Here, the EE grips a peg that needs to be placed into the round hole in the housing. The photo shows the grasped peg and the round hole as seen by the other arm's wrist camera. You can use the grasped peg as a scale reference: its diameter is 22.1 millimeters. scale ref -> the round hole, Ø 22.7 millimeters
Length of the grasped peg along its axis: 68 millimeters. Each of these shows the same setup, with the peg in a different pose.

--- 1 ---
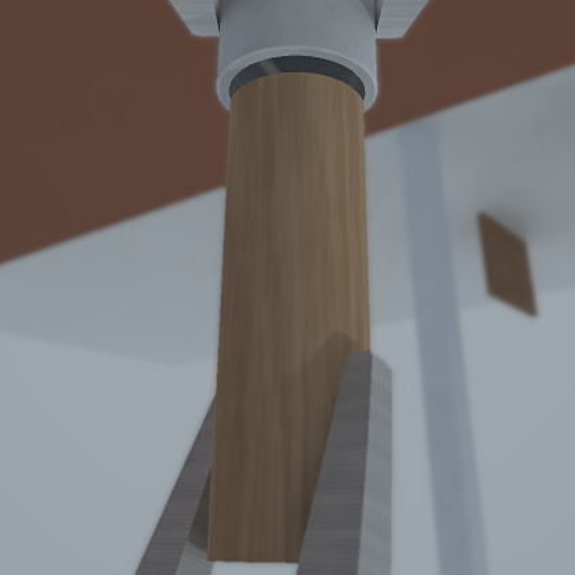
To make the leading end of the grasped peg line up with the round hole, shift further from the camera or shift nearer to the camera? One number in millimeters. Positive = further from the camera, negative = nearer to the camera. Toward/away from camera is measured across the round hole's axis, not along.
0
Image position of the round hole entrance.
[296, 94]

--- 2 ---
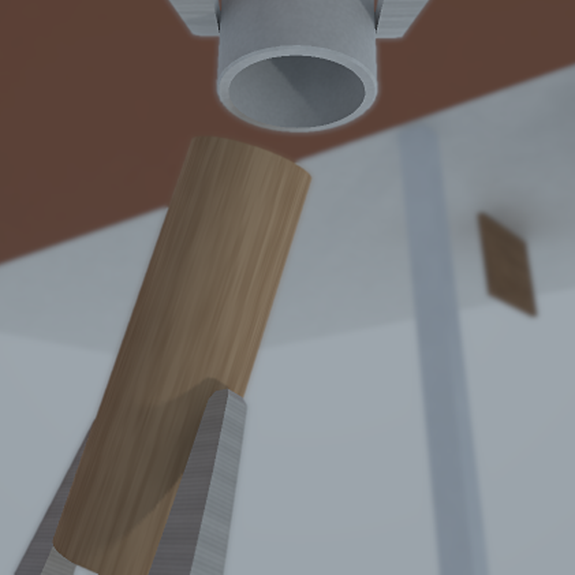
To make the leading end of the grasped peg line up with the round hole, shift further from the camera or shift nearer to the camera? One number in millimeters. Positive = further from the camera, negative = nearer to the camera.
-10
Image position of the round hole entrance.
[296, 94]

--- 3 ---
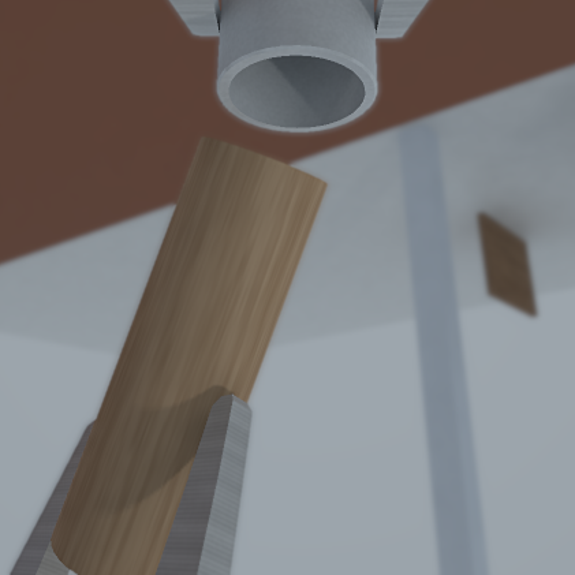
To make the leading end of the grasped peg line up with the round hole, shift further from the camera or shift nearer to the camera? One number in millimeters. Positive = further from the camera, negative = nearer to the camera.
-3
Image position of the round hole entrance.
[296, 94]

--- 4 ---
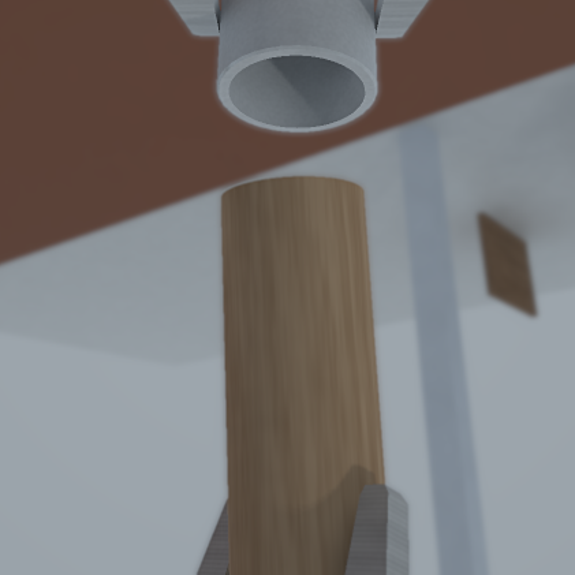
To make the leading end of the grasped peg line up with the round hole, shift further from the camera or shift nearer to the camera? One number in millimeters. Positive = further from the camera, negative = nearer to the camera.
2
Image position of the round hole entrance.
[296, 94]

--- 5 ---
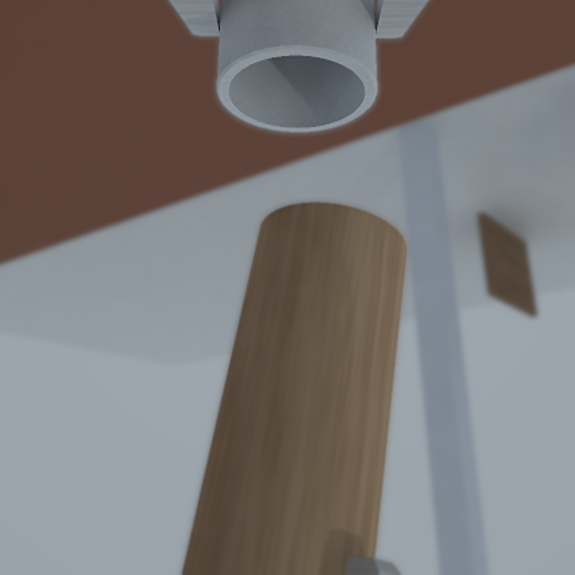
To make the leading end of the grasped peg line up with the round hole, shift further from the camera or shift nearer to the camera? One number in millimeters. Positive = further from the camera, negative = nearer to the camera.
3
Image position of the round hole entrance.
[296, 94]

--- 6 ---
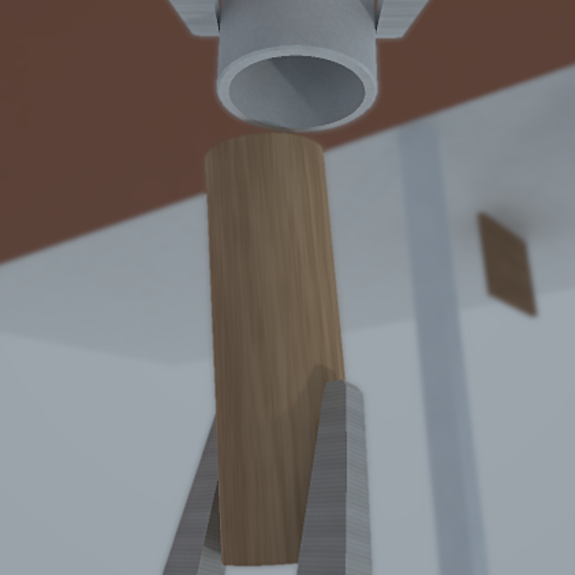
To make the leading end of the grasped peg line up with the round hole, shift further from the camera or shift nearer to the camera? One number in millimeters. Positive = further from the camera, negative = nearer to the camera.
-17
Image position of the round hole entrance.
[296, 94]

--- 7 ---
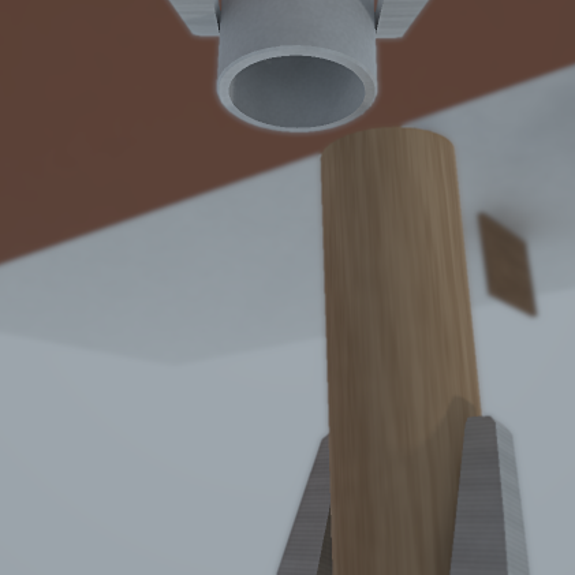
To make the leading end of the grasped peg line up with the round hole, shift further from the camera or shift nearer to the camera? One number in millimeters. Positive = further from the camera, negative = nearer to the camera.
-4
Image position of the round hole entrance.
[296, 94]
